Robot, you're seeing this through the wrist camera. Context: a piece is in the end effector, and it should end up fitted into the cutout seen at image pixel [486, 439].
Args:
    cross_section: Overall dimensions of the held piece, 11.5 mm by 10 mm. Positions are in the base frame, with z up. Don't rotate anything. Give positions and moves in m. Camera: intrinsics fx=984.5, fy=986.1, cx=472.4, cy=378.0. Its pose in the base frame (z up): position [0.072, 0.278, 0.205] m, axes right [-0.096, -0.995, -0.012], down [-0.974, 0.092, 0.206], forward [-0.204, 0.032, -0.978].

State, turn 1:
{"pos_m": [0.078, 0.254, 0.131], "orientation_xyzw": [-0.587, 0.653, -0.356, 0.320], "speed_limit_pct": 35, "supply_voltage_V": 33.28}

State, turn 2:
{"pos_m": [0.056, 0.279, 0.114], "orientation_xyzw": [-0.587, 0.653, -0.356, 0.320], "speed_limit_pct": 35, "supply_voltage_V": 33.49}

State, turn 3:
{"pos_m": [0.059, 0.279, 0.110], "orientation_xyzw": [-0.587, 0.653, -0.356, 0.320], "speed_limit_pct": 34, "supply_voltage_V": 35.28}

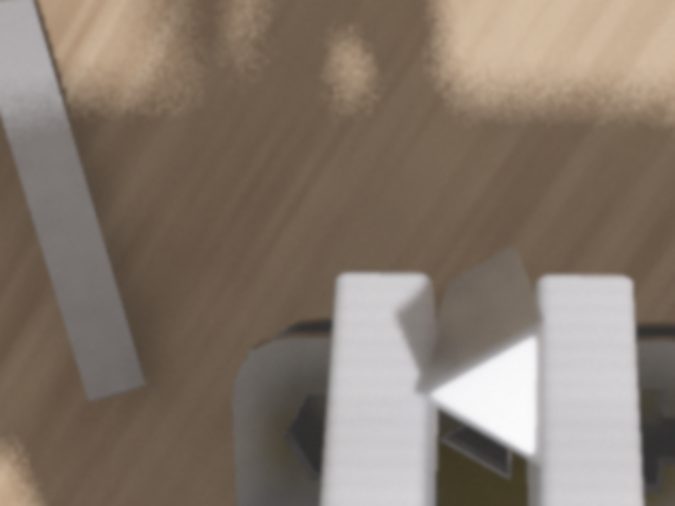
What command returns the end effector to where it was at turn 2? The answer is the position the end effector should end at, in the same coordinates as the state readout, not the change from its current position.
[0.056, 0.279, 0.114]
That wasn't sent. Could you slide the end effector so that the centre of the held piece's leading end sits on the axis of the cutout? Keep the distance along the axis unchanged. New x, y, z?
[0.026, 0.283, 0.110]
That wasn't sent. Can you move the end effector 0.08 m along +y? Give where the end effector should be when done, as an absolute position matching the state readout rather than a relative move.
[0.059, 0.359, 0.110]
